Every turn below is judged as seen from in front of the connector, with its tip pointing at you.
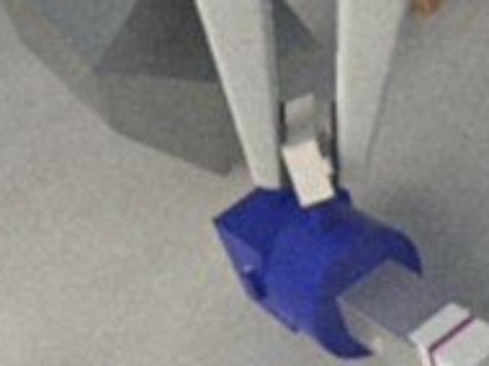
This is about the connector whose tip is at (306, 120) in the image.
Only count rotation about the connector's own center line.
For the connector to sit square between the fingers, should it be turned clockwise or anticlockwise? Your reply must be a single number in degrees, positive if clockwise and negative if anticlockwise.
-18
